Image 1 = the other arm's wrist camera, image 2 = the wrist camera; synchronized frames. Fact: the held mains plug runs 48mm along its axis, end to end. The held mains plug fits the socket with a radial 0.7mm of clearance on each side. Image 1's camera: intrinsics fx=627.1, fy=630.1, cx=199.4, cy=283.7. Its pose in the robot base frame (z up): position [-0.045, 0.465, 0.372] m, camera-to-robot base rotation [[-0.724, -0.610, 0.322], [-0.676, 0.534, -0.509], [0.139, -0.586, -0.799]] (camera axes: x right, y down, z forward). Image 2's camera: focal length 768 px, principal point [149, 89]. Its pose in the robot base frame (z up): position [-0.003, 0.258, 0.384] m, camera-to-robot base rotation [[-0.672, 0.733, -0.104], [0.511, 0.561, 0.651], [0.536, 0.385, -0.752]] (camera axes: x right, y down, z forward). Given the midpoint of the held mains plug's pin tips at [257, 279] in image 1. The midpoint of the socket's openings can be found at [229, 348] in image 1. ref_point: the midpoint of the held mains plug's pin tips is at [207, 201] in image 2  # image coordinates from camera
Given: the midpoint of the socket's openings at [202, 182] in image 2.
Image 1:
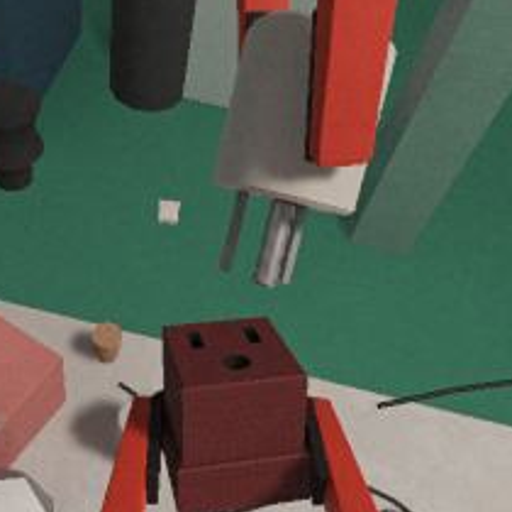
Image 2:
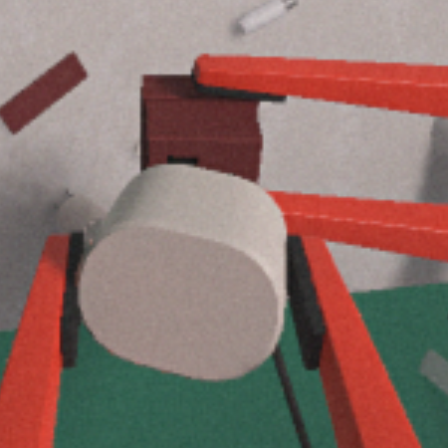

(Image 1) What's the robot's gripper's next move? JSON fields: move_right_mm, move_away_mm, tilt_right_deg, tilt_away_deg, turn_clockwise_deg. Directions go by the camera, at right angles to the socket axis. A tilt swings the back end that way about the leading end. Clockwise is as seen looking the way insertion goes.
{"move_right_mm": -5.5, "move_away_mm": -1.8, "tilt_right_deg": -13, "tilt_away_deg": -15, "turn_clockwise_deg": -7}
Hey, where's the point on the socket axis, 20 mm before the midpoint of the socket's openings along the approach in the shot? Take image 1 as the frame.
[230, 259]
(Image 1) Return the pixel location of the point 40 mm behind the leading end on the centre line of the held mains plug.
[307, 82]
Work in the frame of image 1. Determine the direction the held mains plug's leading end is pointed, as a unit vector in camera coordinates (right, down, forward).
[-0.23, 0.96, 0.14]
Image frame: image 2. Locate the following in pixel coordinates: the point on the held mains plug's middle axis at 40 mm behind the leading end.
[183, 281]
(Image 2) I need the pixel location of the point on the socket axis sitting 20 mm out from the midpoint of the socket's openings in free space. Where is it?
[208, 236]
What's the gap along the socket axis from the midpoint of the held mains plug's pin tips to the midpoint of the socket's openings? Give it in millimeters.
15.0 mm
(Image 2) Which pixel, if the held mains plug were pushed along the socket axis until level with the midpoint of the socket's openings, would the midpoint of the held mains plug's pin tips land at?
[202, 163]
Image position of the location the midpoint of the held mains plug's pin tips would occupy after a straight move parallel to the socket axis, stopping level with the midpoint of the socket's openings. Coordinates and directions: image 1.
[255, 345]
